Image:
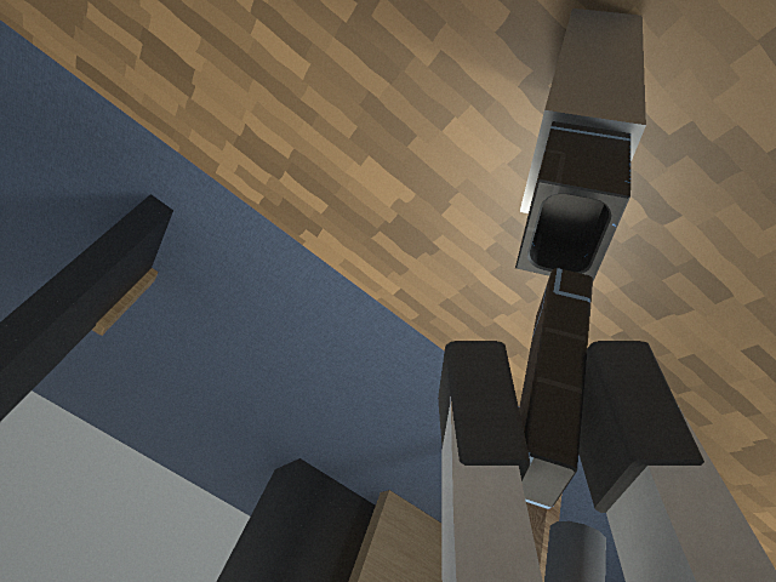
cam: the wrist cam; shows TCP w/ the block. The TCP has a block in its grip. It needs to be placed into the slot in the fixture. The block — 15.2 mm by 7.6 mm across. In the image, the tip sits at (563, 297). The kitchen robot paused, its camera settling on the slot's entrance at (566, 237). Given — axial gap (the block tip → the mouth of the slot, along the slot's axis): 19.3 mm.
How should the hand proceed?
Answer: It's lined up and straight, so guide it straight in.

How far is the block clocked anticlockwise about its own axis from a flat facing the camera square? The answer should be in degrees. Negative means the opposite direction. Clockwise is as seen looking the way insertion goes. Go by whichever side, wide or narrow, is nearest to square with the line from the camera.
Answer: -9
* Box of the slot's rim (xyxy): [529, 195, 608, 274]
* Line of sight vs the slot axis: 38°
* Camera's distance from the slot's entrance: 11.6 cm
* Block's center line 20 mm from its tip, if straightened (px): (551, 378)
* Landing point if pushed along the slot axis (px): (571, 238)
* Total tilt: 0°
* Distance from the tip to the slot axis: 1.0 mm
